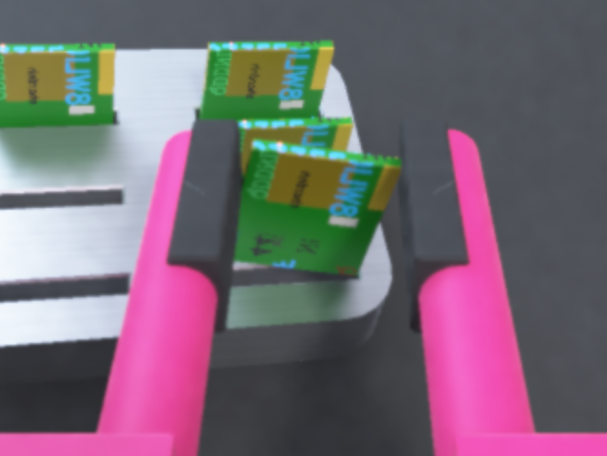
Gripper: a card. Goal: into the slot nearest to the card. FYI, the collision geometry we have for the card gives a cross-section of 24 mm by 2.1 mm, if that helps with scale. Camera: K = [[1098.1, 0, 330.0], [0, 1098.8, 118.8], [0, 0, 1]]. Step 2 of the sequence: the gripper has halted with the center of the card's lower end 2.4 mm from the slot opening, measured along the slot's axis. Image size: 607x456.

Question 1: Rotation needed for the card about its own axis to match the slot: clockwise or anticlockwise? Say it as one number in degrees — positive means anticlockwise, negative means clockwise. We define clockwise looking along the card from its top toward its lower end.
+10.6
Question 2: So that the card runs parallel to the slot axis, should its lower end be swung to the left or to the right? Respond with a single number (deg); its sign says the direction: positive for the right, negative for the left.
+2.4
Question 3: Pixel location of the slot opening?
(289, 273)
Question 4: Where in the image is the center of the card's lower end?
(291, 263)
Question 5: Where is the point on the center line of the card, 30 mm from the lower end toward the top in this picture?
(325, 161)
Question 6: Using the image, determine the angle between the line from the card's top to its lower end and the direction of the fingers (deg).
73.7°
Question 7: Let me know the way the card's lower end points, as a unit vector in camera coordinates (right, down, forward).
[-0.21, 0.64, 0.74]
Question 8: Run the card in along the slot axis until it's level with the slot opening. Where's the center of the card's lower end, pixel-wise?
(289, 271)
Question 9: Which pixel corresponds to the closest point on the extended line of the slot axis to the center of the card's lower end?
(291, 265)
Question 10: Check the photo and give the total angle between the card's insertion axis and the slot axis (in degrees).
2.4°
